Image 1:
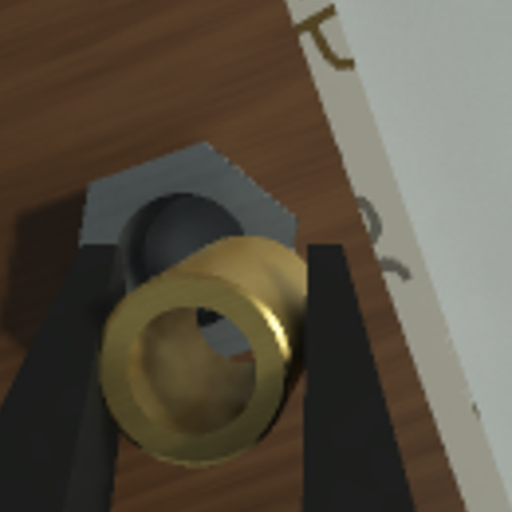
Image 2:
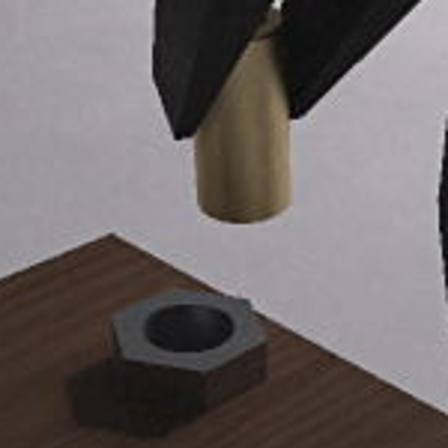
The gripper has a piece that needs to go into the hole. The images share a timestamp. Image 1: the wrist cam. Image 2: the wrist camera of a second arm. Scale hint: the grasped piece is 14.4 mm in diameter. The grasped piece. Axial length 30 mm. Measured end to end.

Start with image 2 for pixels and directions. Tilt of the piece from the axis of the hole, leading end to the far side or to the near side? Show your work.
If it were straight, the piece would be seen about 63° from end-on
It's seen about 58° from end-on
Its tail end leans 63 - 58 = 5° to the near side, so its leading end points to the far side
So: far side
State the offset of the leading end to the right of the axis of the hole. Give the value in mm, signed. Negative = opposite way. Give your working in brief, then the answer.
Leading end at (244, 198), hole at (188, 327)
Gap along the axis ≈ 23.1 mm
Pushed straight in, it lands at (244, 328)
Its miss has a component of 56.2 px right
Scale that way ≈ 6.28 px/mm
Offset = 56.2 / 6.28 = 8.9 mm
So: 8.9
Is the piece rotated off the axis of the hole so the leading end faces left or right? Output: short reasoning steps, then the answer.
Leading end at (244, 198)
20 mm back along its center line: (238, 81)
If it were straight, that would be at (244, 76)
The difference has a component of 6.4 px left
At about 6.85 px/mm, that's 6.4 / 6.85 = 0.9 mm
Its tail end leans asin(0.9 / 20) = 3° that way, so its leading end points right
So: right
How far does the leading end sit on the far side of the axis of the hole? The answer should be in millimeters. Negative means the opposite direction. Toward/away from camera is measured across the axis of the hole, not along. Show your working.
Leading end at (244, 198), hole at (188, 327)
Gap along the axis ≈ 23.1 mm
Pushed straight in, it lands at (244, 328)
Its miss has a component of 1.2 px to the near side
Scale that way ≈ 3.3 px/mm
Offset = 1.2 / 3.3 = 0.4 mm
So: -0.4
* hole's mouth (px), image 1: (183, 261)
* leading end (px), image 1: (246, 312)
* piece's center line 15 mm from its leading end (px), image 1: (222, 338)
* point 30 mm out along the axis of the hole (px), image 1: (149, 276)
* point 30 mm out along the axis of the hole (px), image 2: (184, 156)
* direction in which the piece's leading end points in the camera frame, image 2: [0.04, 0.85, 0.52]
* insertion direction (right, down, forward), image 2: [0.00, 0.90, 0.44]
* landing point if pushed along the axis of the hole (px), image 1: (258, 296)
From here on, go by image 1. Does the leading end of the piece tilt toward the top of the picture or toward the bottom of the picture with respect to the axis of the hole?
up
